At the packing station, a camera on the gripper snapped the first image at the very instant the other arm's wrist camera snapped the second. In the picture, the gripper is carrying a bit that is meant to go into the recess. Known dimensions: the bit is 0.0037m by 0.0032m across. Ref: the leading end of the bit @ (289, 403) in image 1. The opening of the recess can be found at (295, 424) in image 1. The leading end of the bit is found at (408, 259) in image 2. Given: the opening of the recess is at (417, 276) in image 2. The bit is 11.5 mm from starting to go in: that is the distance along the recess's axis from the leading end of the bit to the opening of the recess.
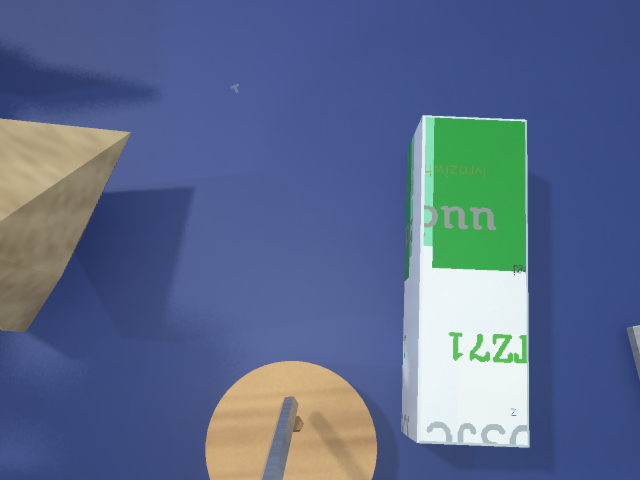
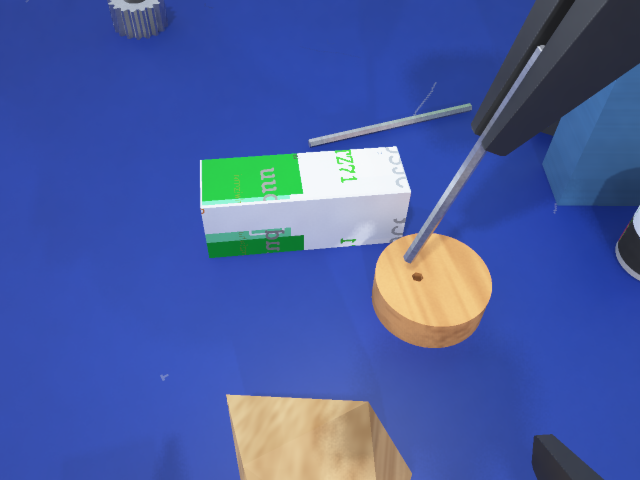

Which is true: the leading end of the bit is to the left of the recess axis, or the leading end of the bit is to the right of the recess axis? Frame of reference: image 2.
Left

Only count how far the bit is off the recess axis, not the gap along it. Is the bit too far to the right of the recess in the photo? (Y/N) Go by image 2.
N

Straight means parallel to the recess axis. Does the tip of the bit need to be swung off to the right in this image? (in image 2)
Yes.

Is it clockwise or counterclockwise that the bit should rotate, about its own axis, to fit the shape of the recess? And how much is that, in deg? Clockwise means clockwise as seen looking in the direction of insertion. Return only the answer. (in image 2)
0 deg

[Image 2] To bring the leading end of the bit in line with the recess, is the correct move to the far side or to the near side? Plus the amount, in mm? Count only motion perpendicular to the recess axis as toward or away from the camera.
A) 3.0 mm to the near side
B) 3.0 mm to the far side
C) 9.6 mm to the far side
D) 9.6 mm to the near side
B
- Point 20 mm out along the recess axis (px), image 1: (293, 432)
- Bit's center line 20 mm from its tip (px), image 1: (281, 436)
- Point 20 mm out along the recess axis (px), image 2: (427, 238)
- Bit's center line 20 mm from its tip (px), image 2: (434, 218)
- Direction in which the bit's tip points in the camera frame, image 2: [-0.28, 0.61, 0.74]
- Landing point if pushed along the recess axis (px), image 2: (403, 280)
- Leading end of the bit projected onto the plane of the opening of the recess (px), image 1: (291, 401)

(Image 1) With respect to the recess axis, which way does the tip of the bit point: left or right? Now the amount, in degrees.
Right, 3 deg

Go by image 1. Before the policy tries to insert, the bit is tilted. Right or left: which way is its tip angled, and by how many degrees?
Right, 3 degrees
